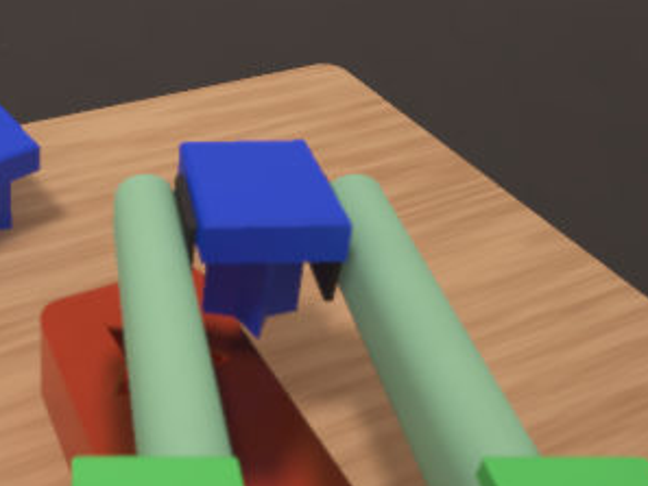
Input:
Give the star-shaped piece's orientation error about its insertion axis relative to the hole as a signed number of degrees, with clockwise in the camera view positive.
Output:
20°
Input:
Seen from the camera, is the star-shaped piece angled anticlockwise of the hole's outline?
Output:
No
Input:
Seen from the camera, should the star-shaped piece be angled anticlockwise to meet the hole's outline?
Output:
Yes
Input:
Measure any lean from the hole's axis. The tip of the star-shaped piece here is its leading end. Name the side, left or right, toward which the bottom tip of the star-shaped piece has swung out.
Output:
right
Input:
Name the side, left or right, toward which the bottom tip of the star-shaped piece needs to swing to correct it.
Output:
left
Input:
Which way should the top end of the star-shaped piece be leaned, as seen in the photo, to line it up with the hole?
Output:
Right
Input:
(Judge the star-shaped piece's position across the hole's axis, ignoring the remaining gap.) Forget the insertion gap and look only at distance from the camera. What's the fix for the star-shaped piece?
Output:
Move it toward the camera.
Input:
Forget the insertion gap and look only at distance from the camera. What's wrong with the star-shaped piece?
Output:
Too far from the camera.
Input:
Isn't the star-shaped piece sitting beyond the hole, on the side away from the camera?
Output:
Yes
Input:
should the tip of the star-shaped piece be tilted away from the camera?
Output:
yes
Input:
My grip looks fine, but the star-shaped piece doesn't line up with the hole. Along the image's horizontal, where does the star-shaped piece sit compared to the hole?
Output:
To the right of it.
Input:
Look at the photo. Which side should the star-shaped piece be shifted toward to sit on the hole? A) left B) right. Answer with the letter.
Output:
A
